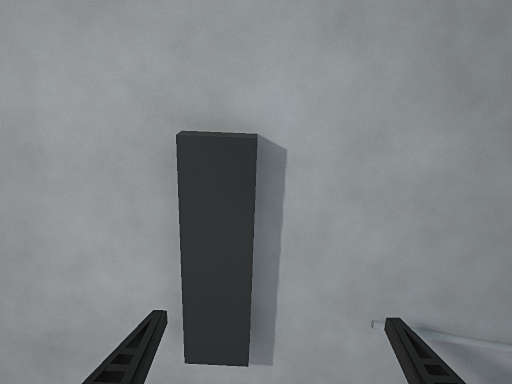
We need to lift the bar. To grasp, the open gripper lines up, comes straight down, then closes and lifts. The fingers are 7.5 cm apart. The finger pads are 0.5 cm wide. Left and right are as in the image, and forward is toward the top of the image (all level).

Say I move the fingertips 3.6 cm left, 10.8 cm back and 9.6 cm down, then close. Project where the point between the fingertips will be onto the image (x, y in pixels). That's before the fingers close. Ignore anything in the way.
(218, 354)

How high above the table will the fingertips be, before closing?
0.8 cm

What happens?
It's held firmly, and lifts cleanly.

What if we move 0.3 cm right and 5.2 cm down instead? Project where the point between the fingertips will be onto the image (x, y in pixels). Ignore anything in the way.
(279, 248)

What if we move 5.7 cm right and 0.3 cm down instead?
(438, 316)

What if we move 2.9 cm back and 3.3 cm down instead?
(272, 324)
